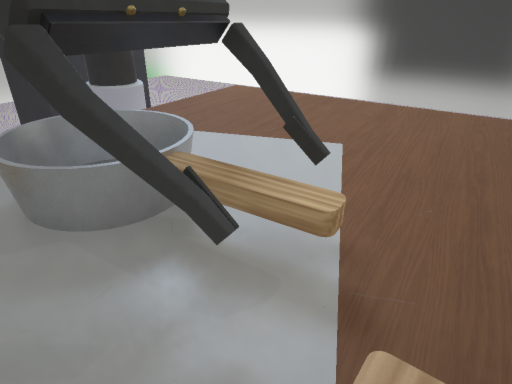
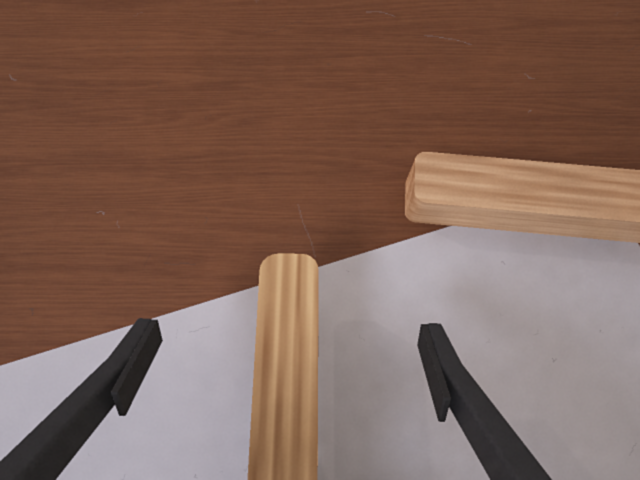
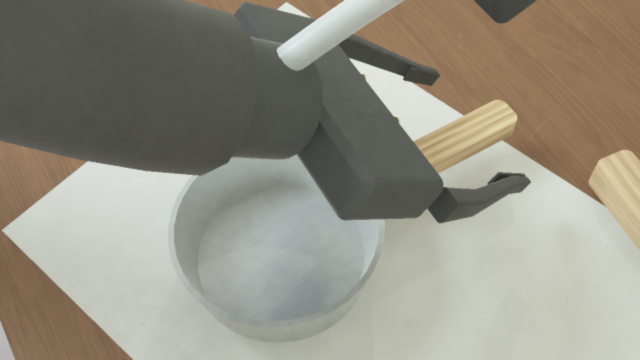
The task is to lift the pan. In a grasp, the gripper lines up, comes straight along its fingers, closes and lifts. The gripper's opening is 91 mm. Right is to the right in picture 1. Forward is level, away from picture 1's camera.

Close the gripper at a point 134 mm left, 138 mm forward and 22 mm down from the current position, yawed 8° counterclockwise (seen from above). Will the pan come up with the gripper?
No
